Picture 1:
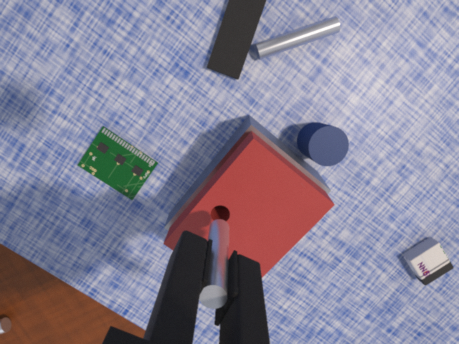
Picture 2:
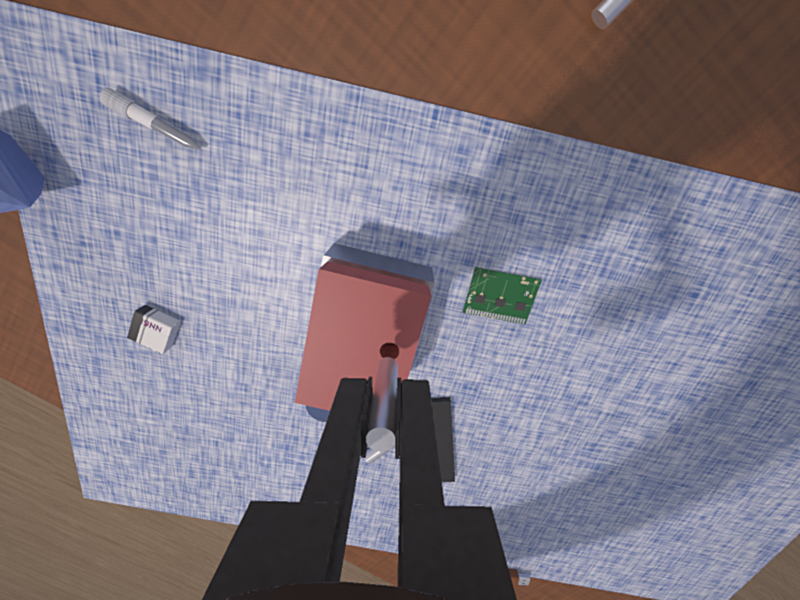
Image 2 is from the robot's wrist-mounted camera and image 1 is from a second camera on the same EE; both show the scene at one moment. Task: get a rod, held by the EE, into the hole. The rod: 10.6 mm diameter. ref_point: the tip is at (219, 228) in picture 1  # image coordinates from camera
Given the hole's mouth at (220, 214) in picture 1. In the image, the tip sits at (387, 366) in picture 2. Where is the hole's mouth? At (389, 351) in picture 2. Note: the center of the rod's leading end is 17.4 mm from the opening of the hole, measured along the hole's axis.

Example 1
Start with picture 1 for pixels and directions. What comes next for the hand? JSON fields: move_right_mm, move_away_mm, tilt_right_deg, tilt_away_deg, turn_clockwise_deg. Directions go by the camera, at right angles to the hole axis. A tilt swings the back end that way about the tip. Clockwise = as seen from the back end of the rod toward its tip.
{"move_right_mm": -0.2, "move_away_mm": 0.1, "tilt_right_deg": 0, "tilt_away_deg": 0, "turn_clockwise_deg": 0}
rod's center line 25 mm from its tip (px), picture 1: (217, 253)
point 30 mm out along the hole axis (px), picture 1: (217, 240)
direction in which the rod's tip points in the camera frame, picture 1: [0.01, -0.30, 0.95]
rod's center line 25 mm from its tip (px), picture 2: (385, 393)
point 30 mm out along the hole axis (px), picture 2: (386, 379)
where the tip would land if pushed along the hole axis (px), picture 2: (389, 351)
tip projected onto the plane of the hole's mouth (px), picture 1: (220, 214)
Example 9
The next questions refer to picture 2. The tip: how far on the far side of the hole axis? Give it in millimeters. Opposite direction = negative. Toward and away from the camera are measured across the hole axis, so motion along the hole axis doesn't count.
0.1
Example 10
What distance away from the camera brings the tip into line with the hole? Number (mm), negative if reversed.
-0.1
